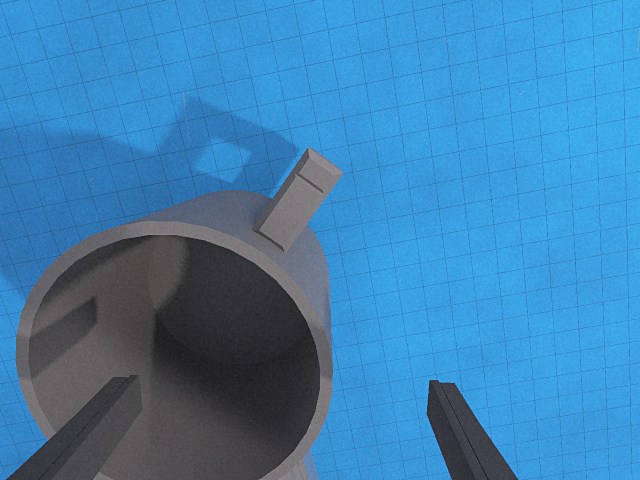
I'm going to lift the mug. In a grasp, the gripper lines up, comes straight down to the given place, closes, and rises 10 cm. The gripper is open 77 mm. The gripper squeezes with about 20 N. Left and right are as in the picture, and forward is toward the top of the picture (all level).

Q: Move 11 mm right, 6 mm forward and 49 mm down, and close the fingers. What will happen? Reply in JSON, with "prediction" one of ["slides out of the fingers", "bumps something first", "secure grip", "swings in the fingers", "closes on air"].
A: {"prediction": "secure grip"}
